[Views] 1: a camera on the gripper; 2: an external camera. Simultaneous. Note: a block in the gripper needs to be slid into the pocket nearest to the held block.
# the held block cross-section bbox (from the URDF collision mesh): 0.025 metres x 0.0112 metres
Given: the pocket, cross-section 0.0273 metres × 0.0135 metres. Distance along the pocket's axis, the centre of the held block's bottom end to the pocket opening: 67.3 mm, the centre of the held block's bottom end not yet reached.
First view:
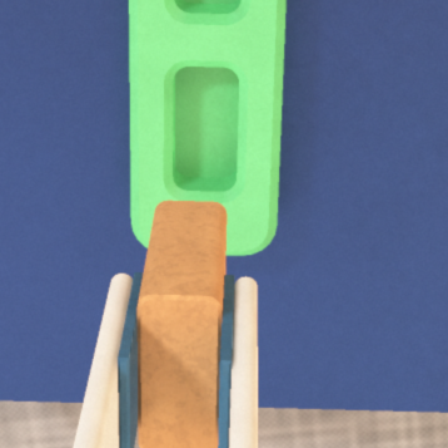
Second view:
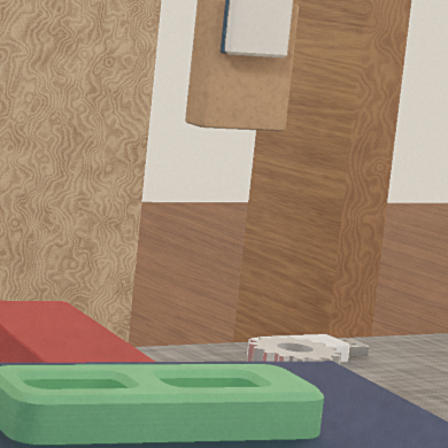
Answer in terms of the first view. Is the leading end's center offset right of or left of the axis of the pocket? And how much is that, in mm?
Left, 0.1 mm
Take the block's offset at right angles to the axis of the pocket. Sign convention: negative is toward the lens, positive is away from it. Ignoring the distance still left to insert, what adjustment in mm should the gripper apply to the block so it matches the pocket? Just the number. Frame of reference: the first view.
0.9
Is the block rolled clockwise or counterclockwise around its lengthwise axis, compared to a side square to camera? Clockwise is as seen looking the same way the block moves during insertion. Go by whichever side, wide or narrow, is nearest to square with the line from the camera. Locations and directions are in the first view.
Counterclockwise
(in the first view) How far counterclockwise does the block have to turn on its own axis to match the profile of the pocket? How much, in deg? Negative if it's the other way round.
0.0
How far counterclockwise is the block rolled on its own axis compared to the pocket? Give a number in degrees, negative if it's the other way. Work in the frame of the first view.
0.0
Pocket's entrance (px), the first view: [205, 133]
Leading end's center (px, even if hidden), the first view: [190, 272]
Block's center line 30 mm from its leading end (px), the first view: [180, 368]
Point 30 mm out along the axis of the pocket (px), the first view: [199, 188]
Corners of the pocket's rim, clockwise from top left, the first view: [172, 68], [239, 70], [236, 195], [172, 193]
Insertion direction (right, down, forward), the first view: [0.00, -0.41, 0.91]
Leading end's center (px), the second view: [234, 127]
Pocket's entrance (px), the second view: [211, 378]
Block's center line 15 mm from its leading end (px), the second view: [241, 69]
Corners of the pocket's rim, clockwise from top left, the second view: [154, 371], [245, 371], [268, 384], [175, 385]
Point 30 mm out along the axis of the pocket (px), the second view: [223, 267]
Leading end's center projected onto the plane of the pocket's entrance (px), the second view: [208, 378]
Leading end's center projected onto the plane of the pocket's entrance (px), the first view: [205, 129]
